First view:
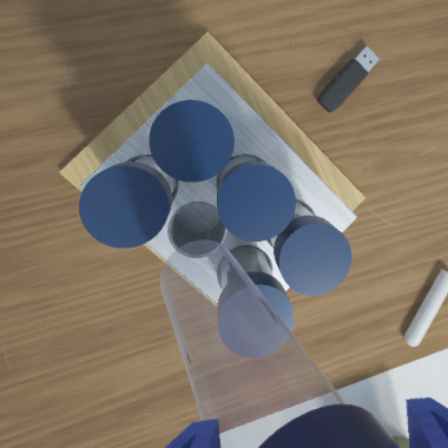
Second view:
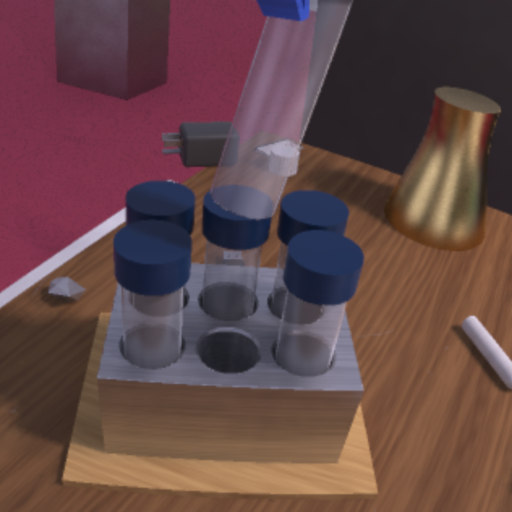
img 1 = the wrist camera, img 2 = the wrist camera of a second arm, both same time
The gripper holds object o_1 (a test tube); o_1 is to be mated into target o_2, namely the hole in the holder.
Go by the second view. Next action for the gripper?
Tilt the test tube's back end 12° left and 7° to the near side, pivoting on its tip. Move the test tube 1 mm right and 3 mm to the near side. Then guide it straight in.
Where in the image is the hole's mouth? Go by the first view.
(198, 229)
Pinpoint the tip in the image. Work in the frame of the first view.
(198, 274)
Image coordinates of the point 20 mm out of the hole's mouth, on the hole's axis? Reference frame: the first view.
(196, 241)
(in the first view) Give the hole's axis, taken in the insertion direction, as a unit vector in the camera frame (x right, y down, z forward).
[-0.22, -0.11, 0.97]
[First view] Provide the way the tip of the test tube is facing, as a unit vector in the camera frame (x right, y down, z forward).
[-0.44, -0.19, 0.88]
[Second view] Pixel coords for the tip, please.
(241, 203)
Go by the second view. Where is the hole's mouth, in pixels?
(228, 349)
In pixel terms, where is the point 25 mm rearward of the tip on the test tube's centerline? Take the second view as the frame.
(264, 139)
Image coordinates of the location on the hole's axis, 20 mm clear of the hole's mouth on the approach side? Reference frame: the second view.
(232, 313)
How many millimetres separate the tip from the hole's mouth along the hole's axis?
68 mm
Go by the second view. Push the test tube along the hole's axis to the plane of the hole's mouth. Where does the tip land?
(226, 343)
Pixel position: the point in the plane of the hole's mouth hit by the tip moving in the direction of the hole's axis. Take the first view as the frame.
(202, 223)
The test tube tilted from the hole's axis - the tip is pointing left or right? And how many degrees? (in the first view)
13° left
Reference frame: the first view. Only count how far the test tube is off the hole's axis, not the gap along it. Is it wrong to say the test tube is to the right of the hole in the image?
No
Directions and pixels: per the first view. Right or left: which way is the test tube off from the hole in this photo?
It's off to the right.
